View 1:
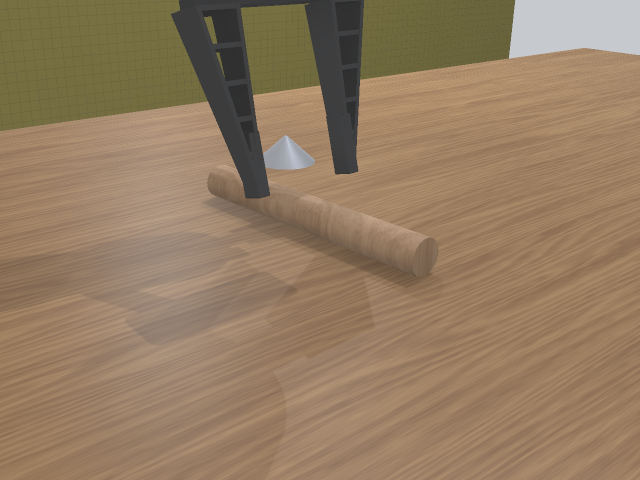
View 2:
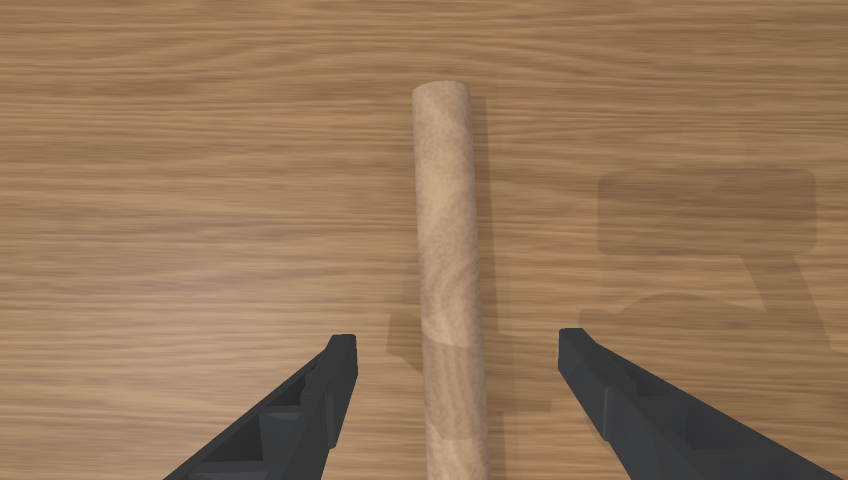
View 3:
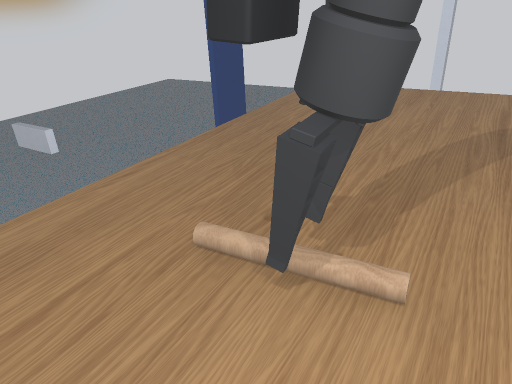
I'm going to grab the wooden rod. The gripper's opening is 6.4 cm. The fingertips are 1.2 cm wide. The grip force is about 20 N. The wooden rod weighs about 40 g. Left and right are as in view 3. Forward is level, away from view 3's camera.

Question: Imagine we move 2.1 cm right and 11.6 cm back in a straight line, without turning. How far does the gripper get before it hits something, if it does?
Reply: All the way
